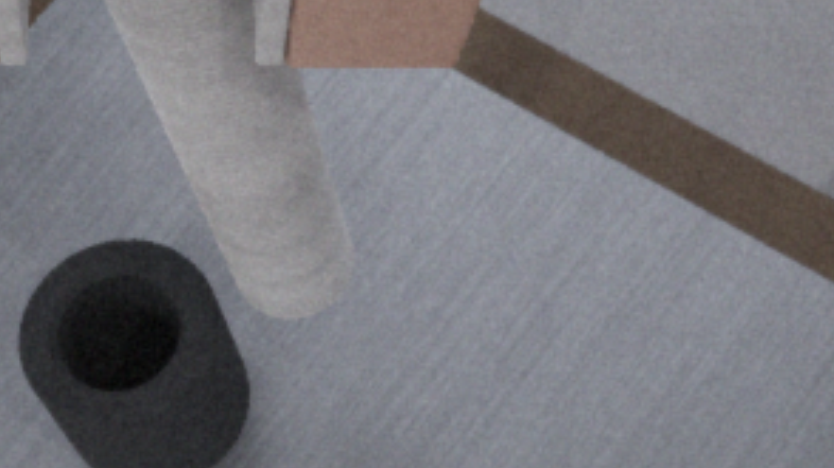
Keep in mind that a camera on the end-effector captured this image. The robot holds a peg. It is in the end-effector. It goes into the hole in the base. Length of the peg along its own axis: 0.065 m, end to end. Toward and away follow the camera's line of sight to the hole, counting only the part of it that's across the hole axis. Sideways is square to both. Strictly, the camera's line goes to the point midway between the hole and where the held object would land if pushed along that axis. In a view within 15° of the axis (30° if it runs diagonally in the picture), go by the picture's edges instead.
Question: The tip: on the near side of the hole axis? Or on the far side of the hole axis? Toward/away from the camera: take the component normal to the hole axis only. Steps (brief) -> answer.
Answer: Tip at (294, 264), hole at (117, 329)
Gap along the axis ≈ 9.0 mm
Pushed straight in, it lands at (310, 314)
Its miss has a component of 64.3 px to the near side
Scale that way ≈ 11.49 px/mm
Offset = 64.3 / 11.49 = 5.6 mm
So: near side
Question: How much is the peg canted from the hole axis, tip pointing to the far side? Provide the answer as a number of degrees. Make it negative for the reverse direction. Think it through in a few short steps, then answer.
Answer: If it were straight, the peg would be seen about 27° from end-on
It's seen about 24° from end-on
Its upper end leans 27 - 24 = 3° to the near side, so its tip points to the far side
So: 3
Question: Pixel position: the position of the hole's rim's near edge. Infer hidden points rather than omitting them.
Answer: (139, 382)
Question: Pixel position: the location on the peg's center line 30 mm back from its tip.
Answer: (220, 68)
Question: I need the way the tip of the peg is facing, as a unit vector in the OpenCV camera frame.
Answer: [0.22, 0.36, 0.91]
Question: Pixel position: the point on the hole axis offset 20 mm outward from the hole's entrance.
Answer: (52, 215)
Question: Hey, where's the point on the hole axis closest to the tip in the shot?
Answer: (90, 282)
